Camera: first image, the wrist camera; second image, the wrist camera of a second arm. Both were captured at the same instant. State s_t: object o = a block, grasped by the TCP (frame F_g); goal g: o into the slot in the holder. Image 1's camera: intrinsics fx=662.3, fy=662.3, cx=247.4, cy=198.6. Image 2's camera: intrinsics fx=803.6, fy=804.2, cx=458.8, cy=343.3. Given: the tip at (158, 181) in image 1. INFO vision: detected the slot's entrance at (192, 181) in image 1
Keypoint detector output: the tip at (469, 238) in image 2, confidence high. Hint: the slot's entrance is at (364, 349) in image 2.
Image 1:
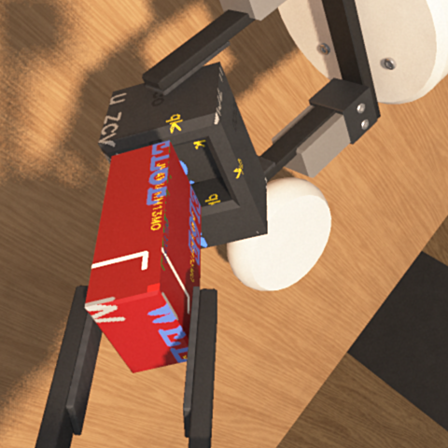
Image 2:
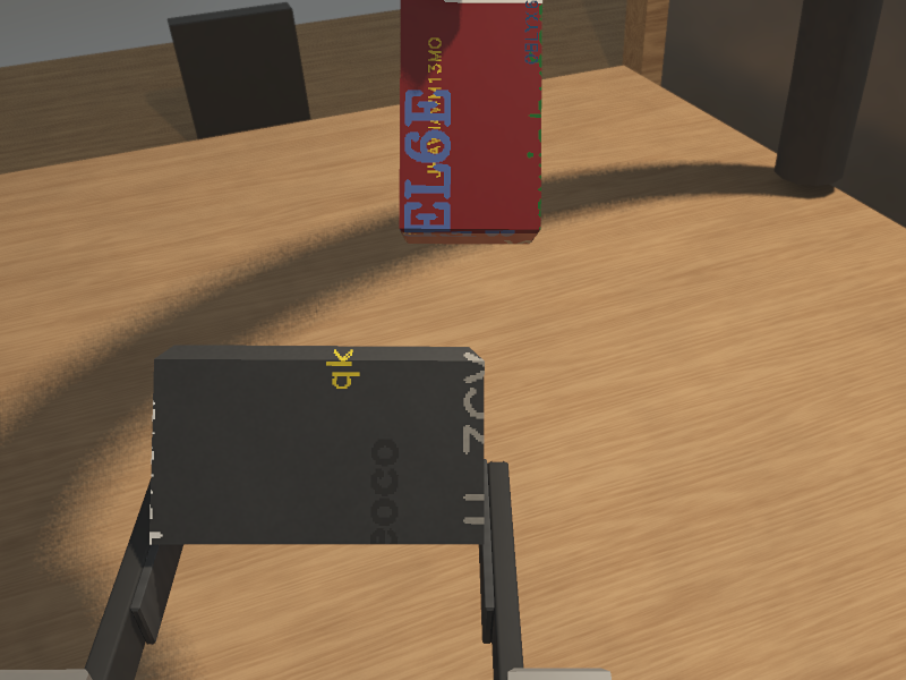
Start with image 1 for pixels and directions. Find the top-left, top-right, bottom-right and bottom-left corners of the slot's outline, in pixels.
(149, 157), (204, 142), (232, 204), (181, 216)
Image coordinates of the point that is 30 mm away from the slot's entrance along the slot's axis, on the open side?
(184, 254)
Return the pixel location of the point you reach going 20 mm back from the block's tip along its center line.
(153, 234)
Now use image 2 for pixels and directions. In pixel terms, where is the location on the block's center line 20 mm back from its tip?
(470, 123)
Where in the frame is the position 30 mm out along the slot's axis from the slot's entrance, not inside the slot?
(366, 175)
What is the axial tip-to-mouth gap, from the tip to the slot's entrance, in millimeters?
19.4
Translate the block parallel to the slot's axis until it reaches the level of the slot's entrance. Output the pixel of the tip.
(468, 350)
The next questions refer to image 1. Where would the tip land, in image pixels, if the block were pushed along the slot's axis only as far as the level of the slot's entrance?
(165, 136)
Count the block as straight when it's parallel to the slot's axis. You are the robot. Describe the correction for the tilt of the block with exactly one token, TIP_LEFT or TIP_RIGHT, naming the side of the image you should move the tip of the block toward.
TIP_RIGHT
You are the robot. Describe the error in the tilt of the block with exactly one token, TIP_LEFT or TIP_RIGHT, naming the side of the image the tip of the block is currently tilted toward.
TIP_LEFT
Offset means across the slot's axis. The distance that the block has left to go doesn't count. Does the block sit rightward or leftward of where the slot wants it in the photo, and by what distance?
Leftward, 9.3 mm
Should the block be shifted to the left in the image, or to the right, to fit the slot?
It should be shifted to the right.
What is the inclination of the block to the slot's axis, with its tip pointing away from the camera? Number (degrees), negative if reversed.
1
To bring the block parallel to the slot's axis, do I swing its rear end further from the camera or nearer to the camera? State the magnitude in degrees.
1° further
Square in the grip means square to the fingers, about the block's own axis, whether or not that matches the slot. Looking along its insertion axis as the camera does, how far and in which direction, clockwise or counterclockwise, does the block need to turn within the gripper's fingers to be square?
It needs to turn 18° clockwise in the fingers.
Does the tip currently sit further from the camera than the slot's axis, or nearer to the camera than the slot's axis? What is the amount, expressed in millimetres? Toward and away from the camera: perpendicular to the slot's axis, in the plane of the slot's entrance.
15.2 mm nearer
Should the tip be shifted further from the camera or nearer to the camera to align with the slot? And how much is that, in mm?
15.2 mm further
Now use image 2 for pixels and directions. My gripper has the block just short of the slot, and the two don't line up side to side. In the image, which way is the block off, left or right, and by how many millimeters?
Right, 17.8 mm
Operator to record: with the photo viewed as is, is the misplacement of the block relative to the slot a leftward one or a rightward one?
Rightward
